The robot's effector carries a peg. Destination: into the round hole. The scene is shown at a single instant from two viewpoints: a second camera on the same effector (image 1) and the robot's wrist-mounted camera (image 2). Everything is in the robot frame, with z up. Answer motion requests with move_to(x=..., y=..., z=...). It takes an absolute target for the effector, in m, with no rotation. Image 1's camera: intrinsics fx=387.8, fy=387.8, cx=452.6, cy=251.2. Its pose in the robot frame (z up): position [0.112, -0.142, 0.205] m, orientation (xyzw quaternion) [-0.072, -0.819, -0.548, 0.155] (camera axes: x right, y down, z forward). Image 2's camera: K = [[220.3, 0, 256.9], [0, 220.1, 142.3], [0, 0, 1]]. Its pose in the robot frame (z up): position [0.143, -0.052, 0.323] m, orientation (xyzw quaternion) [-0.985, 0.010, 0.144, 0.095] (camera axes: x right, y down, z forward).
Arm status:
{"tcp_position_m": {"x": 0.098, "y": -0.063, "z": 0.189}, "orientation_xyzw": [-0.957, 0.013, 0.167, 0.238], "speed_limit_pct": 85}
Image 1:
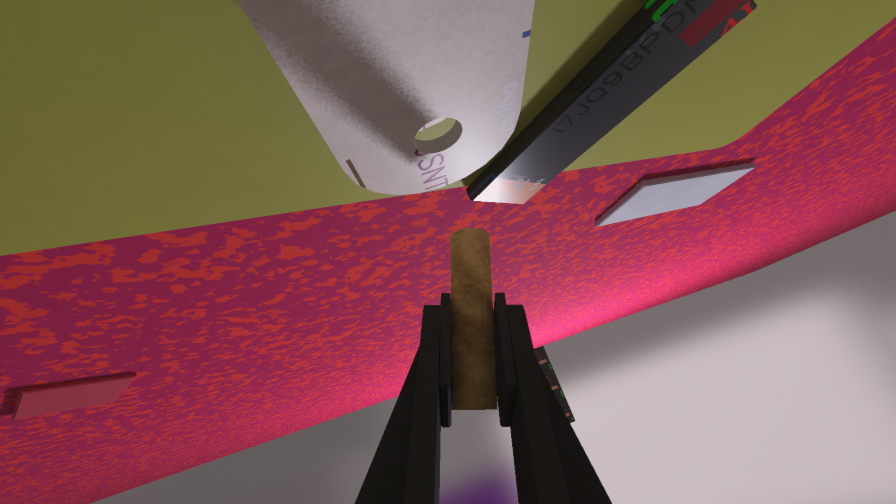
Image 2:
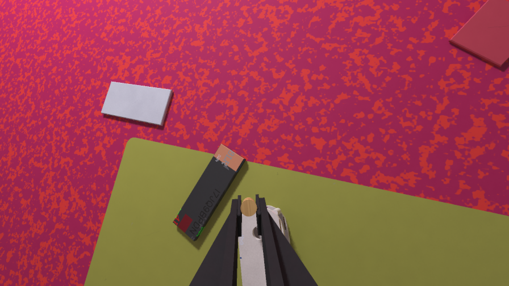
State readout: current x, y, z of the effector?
{"x": 0.098, "y": -0.063, "z": 0.189}
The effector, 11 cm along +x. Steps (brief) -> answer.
Now at {"x": 0.098, "y": -0.063, "z": 0.189}
Move by {"x": 0.110, "y": 0.000, "z": 0.000}
x: 0.098 + 0.110 = 0.208
y: -0.063 + 0.000 = -0.063
z: 0.189 + 0.000 = 0.189
Answer: move_to(x=0.208, y=-0.063, z=0.189)
